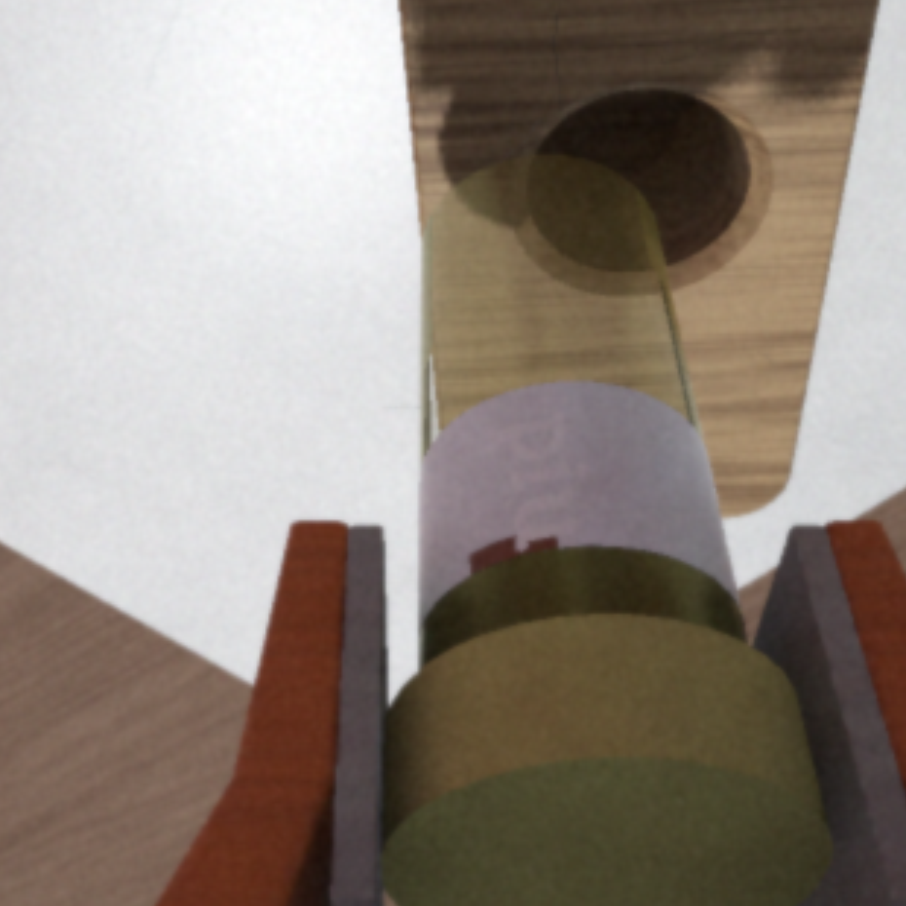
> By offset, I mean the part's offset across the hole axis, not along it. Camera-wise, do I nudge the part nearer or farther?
farther
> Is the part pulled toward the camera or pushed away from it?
pulled
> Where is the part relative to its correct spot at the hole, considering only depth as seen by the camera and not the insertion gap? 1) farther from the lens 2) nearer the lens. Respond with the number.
2
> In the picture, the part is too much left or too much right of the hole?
Too much left
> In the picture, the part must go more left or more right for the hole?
More right
